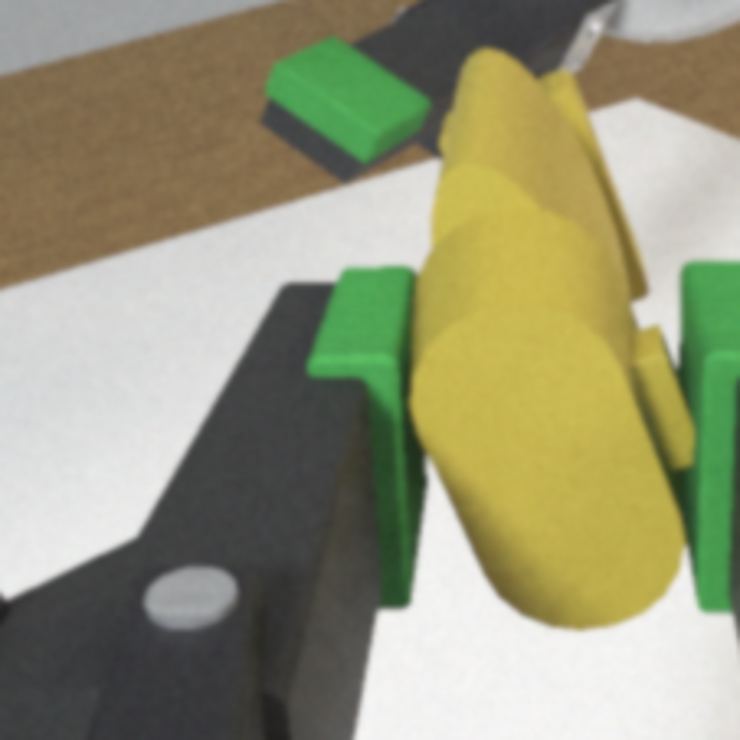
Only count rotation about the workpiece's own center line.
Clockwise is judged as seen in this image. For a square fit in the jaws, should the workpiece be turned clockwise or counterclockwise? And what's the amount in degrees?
20 deg clockwise
